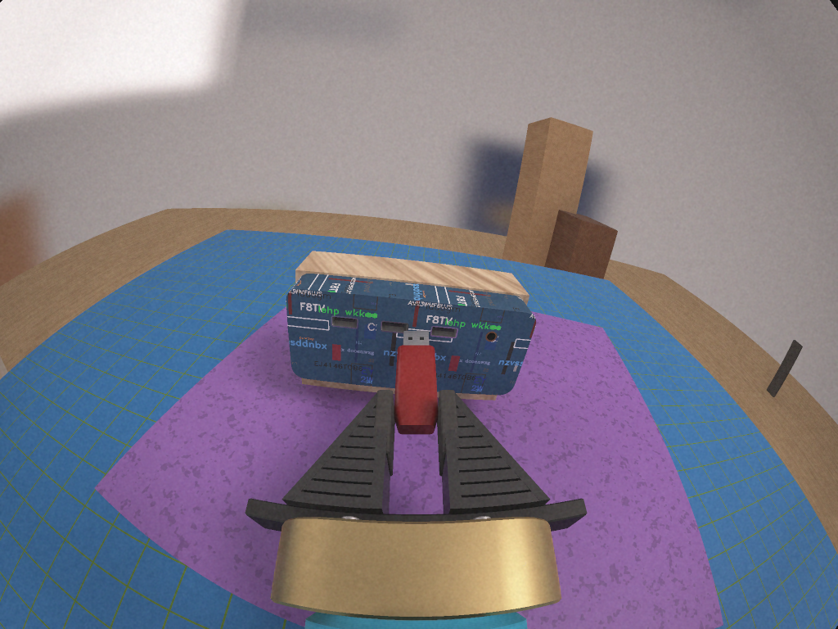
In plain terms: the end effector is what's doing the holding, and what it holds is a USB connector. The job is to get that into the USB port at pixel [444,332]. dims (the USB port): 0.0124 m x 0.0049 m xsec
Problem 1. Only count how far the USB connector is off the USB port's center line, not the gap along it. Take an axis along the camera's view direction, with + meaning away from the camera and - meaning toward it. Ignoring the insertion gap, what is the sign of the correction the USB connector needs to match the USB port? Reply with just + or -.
+
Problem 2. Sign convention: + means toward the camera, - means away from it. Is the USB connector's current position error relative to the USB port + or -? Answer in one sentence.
The error is +.
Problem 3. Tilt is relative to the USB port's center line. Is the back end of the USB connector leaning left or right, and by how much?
Left, 3°
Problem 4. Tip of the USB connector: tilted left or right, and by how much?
Right by 3°
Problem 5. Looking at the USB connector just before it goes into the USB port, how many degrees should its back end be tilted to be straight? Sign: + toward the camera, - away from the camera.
+10°
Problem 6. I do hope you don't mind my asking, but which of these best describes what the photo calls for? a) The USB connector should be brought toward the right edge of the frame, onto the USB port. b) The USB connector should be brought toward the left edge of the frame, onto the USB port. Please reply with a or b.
a
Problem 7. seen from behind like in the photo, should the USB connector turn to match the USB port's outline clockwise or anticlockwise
clockwise
